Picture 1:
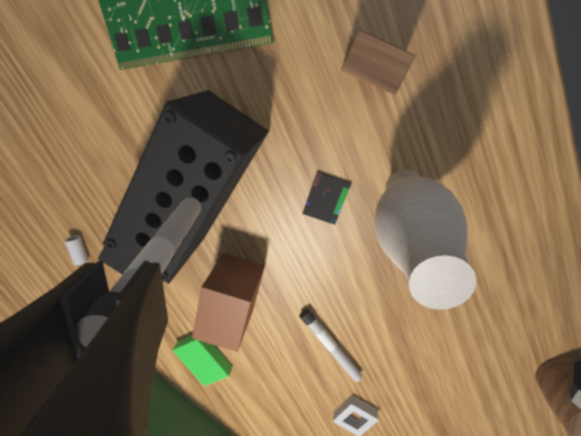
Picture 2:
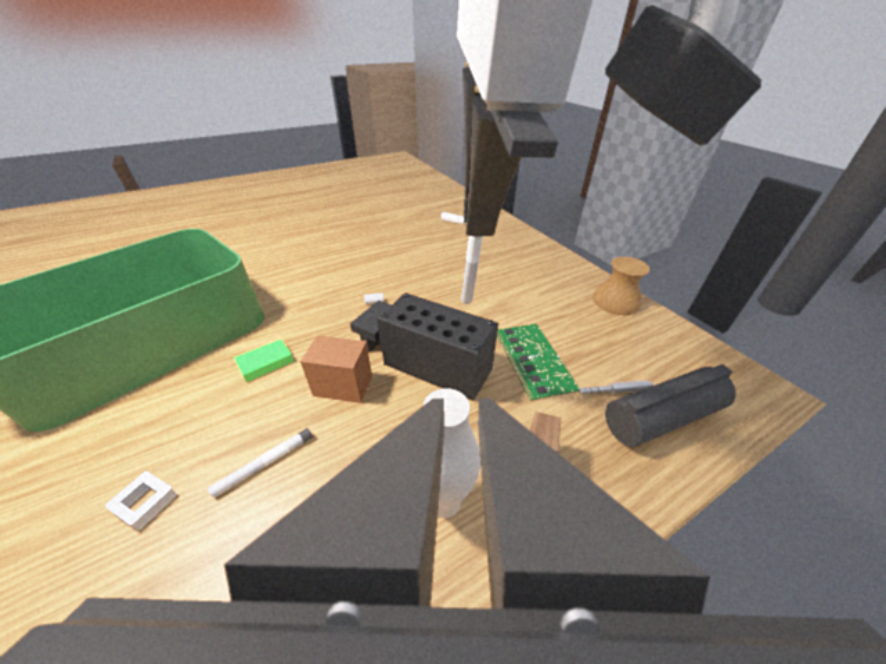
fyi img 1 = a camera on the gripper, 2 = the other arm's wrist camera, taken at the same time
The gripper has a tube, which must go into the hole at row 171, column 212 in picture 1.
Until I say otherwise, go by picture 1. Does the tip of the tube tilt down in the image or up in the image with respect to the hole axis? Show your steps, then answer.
Tip at [191, 206]
30 mm back along its center line: [168, 238]
If it were straight, that would be at [155, 241]
The difference has a component of 3.2 px up in the image
At about 2.76 px/mm, that's 3.2 / 2.76 = 1.2 mm
Its tail end leans asin(1.2 / 30) = 2° that way, so its tip points down in the image
Answer: Down
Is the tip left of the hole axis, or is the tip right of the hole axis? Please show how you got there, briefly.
Tip at [191, 206], hole at [212, 171]
Gap along the axis ≈ 43.9 mm
Pushed straight in, it lands at [225, 173]
Its miss has a component of 12.4 px right
Scale that way ≈ 1.9 px/mm
Offset = 12.4 / 1.9 = 6.5 mm
Answer: Right
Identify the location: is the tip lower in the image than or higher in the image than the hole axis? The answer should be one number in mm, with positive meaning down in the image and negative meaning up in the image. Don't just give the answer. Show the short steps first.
Tip at [191, 206], hole at [212, 171]
Gap along the axis ≈ 43.9 mm
Pushed straight in, it lands at [225, 173]
Its miss has a component of 1.6 px down in the image
Scale that way ≈ 1.9 px/mm
Offset = 1.6 / 1.9 = 0.8 mm
Answer: +0.8
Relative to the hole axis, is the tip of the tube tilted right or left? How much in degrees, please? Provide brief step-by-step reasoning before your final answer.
Tip at [191, 206]
30 mm back along its center line: [168, 238]
If it were straight, that would be at [155, 241]
The difference has a component of 12.9 px right
At about 2.91 px/mm, that's 12.9 / 2.91 = 4.4 mm
Its tail end leans asin(4.4 / 30) = 8° that way, so its tip points left
Answer: Left, 8 degrees
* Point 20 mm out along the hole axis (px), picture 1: [197, 183]
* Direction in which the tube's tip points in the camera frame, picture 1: [0.00, -0.38, 0.93]
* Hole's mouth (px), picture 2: [464, 339]
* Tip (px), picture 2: [466, 300]
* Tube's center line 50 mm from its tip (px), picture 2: [475, 243]
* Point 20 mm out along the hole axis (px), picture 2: [465, 320]
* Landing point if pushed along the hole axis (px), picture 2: [464, 344]
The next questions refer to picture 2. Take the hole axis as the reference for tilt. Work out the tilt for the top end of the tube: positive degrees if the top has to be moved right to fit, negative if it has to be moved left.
-4°
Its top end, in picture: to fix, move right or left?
left
